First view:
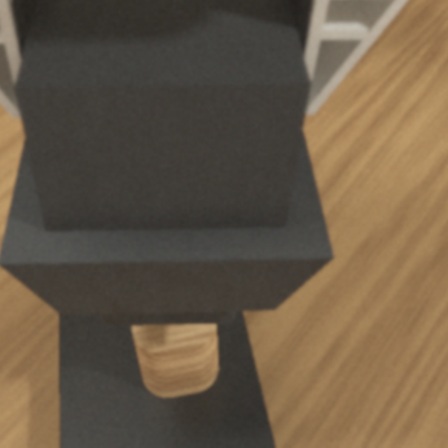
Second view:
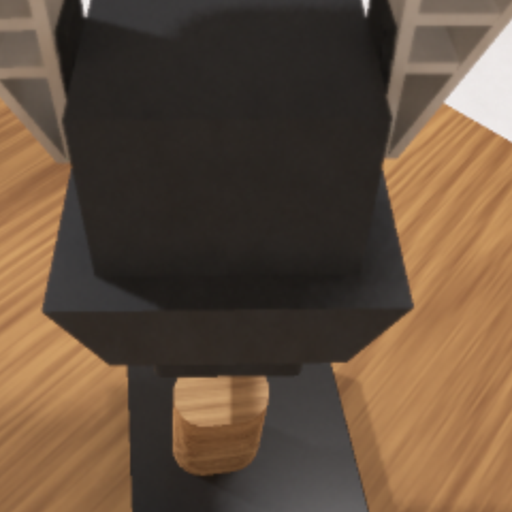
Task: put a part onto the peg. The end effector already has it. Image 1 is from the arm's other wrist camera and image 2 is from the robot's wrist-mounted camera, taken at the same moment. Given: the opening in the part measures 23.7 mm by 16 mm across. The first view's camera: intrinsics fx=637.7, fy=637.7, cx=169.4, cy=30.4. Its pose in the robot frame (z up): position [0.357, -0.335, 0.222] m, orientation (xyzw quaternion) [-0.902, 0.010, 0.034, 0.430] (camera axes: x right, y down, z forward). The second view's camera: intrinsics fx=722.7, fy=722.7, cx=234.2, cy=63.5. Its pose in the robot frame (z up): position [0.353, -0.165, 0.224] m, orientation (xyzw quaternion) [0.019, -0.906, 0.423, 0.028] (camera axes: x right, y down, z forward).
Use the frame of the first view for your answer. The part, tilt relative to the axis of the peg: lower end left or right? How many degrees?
Left, 4°
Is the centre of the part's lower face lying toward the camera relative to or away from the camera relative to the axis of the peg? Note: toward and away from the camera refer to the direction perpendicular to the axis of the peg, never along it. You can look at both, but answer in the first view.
Toward
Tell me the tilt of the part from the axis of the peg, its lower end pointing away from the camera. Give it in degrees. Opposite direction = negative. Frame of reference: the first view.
0
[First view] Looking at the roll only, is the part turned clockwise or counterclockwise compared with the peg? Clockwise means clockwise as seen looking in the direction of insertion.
Clockwise
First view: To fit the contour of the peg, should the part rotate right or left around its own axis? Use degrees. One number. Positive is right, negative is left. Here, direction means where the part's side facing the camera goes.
7
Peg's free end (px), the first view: (173, 321)
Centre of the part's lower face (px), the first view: (167, 278)
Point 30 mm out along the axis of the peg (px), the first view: (165, 261)
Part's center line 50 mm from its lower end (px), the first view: (164, 141)
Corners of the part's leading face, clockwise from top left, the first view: (106, 237), (226, 235), (235, 324), (100, 327)
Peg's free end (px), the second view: (221, 391)
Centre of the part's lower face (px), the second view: (227, 325)
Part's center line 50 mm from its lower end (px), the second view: (227, 177)
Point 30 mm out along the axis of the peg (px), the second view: (229, 326)
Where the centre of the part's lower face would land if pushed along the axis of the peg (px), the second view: (221, 382)
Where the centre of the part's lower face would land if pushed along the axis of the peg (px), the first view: (174, 329)
